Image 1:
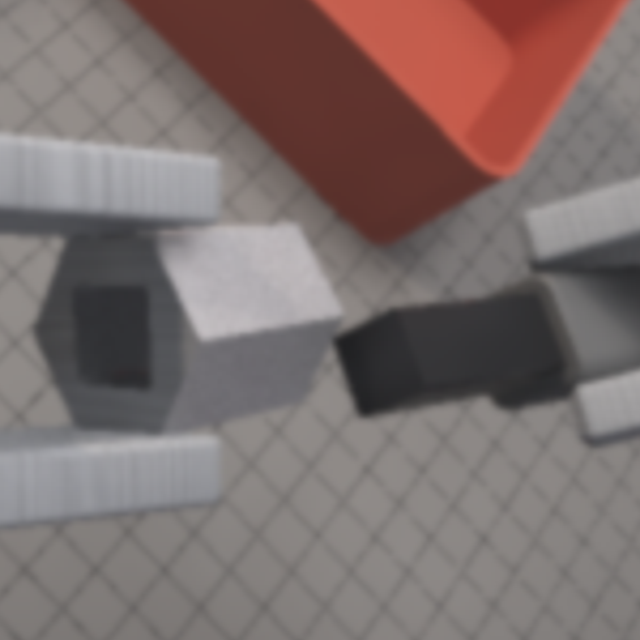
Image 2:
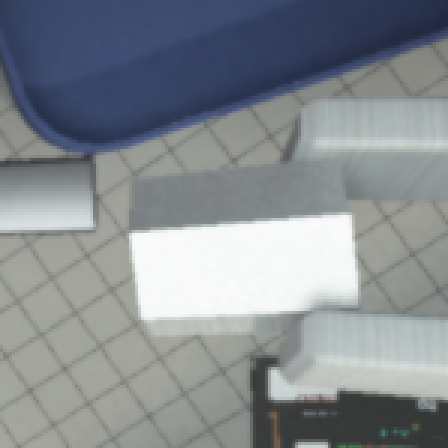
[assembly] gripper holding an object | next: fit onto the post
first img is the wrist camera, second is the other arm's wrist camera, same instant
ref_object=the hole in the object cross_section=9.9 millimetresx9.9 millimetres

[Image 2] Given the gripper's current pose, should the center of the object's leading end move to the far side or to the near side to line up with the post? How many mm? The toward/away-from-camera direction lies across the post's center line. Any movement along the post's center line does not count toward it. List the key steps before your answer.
Image 2: leading end at x=141, y=258, post at x=94, y=192
Image 1: leading end at x=259, y=312, post at x=377, y=364
Let g be the gap along the axis, d the offset away from image 2's camera, and s the offset downward in image 2
s ≈ 8.8 mm
In image 2 it looks 5.7 mm out along the axis: 1.0 g + 0.06 d = 5.7
In image 1 it looks 11.5 mm out along the axis: 0.62 g + 0.77 d + 0.12 s = 11.5
Solving: g = 5.1 mm, d = 9.4 mm
Answer: 9.4 mm to the near side
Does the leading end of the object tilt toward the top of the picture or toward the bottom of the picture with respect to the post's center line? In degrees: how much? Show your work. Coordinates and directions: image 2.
Leading end at x=141, y=258
20 mm back along its center line: x=309, y=246
If it were straight, that would be at x=308, y=255
The difference has a component of 9.8 px toward the top of the picture
At about 7.89 px/mm, that's 9.8 / 7.89 = 1.2 mm
Its rear end leans asin(1.2 / 20) = 3° that way, so its leading end points toward the bottom of the picture
Answer: 3° down
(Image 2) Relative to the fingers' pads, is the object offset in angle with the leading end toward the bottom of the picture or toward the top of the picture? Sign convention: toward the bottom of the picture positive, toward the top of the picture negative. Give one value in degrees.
6
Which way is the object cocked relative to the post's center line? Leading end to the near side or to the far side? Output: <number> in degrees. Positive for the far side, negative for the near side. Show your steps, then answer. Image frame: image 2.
If it were straight, the object would be seen about 89° from end-on
It's seen about 83° from end-on
Its rear end leans 89 - 83 = 6° to the near side, so its leading end points to the far side
Answer: 6
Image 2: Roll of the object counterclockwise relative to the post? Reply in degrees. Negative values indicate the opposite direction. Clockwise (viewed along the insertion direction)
-24
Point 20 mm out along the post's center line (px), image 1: x=244, y=383
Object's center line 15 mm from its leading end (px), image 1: x=171, y=326
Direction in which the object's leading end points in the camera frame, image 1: [0.69, -0.11, 0.72]
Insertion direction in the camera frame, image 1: [0.77, -0.08, 0.63]
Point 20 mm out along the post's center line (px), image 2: x=269, y=185
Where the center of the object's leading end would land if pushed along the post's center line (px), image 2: x=101, y=259
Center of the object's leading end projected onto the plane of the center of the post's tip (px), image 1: x=291, y=309
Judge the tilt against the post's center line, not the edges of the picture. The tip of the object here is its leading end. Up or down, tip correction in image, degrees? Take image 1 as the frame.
Down 2°
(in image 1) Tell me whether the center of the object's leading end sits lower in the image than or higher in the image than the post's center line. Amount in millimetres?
6.9 mm higher
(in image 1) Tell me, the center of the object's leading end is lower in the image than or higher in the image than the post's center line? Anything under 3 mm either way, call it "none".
Higher
